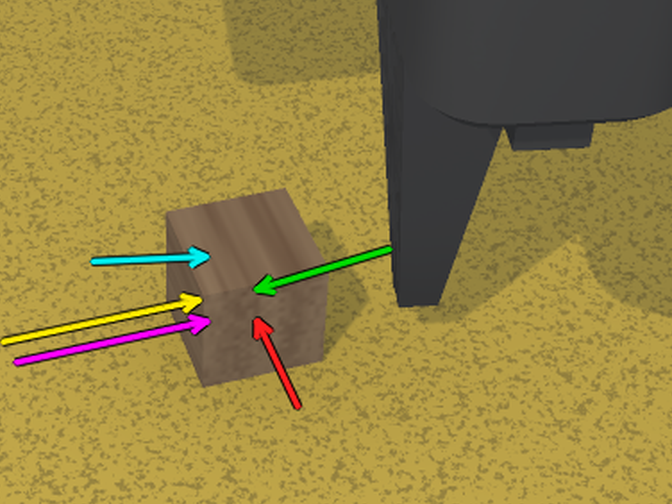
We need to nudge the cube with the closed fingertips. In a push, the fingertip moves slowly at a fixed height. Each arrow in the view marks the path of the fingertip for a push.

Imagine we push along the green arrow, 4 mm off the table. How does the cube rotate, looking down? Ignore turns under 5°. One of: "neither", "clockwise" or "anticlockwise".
anticlockwise
